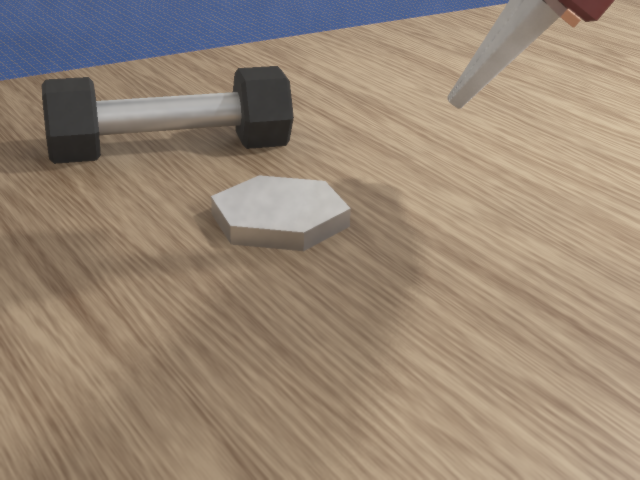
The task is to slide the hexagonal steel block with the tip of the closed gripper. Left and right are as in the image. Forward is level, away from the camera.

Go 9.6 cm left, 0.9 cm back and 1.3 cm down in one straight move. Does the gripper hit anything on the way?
No.
